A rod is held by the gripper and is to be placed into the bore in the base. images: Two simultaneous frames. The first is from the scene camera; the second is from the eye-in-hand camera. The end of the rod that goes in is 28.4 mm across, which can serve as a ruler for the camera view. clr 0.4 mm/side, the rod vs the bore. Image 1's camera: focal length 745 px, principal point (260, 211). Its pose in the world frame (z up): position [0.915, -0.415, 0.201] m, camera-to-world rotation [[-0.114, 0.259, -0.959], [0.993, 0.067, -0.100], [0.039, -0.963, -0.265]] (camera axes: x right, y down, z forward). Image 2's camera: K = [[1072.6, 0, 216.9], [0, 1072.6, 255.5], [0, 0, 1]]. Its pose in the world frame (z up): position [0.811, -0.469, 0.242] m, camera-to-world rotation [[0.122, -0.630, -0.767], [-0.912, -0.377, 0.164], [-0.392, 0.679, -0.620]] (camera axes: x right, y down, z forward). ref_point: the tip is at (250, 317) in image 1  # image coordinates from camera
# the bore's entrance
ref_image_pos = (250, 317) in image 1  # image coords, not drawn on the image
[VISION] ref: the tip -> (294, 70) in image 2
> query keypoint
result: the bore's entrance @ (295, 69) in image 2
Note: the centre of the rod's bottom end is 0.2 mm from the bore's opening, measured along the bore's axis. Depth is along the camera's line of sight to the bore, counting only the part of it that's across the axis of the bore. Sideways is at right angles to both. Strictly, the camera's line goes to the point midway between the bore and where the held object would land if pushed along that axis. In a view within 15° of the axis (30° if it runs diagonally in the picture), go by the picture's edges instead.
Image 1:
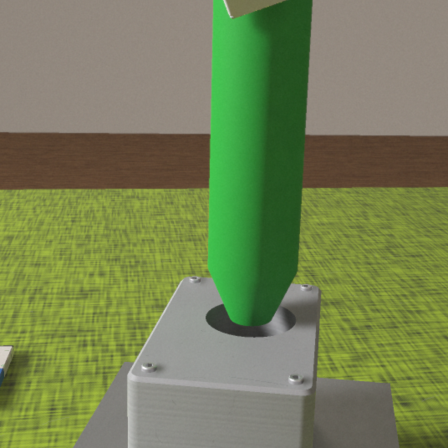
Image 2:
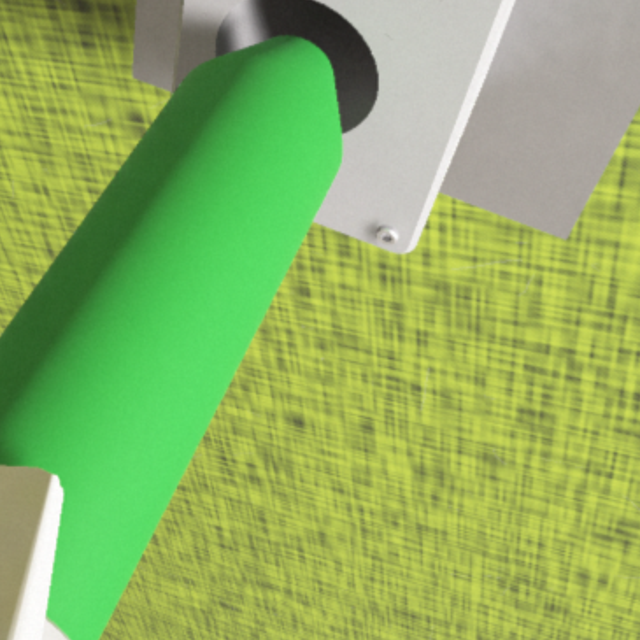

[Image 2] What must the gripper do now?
It's lined up and straight, so guide it straight in.
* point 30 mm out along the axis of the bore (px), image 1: (254, 228)
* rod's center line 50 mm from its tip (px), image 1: (256, 165)
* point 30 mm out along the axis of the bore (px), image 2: (225, 183)
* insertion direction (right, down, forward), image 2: [0.39, -0.68, 0.62]
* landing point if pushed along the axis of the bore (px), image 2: (295, 69)
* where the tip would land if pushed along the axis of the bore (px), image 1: (250, 317)
